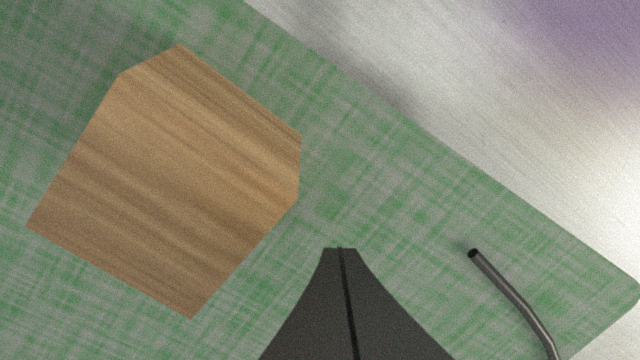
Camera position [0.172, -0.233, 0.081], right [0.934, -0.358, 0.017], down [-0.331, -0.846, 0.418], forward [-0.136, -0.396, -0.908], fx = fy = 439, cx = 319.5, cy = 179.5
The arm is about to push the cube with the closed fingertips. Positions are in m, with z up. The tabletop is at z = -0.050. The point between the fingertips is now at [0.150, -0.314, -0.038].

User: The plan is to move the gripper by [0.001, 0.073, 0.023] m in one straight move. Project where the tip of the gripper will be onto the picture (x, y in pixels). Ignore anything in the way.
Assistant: [232, 52]

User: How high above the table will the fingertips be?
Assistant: 0.035 m

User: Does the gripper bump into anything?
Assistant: Yes.

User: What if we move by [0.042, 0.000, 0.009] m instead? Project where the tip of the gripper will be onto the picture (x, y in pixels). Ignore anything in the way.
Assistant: [475, 231]
